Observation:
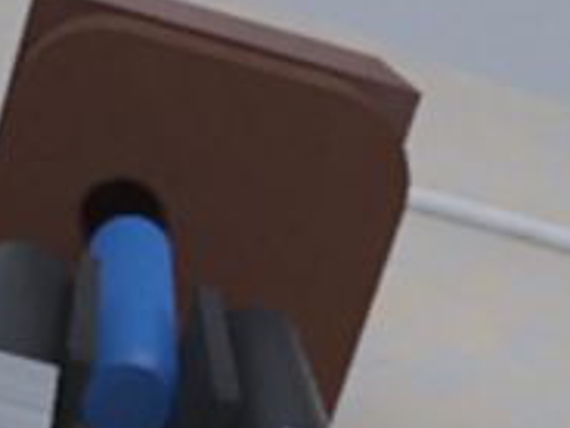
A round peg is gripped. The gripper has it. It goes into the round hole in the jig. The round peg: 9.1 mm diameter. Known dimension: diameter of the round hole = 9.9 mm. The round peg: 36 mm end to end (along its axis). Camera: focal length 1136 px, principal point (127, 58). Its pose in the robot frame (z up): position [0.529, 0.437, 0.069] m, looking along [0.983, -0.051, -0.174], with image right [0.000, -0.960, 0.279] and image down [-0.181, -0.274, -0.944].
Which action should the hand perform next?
Shift the round peg 1.1 mm left and 3.3 mm towards the camera. Then push it straight in.

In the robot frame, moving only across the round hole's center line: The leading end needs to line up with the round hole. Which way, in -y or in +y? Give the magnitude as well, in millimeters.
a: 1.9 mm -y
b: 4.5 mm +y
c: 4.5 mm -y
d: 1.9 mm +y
d

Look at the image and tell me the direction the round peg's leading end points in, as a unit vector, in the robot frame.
[1.00, -0.01, 0.00]

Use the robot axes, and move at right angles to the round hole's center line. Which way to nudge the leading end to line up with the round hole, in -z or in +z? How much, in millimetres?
2.9 mm +z

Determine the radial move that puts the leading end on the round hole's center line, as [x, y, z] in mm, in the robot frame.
[0.0, 1.9, 2.9]

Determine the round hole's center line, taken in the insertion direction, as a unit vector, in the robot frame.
[1.00, 0.00, 0.00]
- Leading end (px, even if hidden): (129, 252)
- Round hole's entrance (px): (120, 223)
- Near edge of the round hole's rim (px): (120, 182)
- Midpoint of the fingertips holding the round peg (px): (127, 341)
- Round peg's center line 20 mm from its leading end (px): (128, 323)
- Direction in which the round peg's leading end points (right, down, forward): [0.01, -0.18, 0.98]
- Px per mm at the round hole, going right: 8.7
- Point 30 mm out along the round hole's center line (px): (118, 333)
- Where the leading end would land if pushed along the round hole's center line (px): (129, 251)
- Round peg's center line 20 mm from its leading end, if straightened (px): (129, 323)
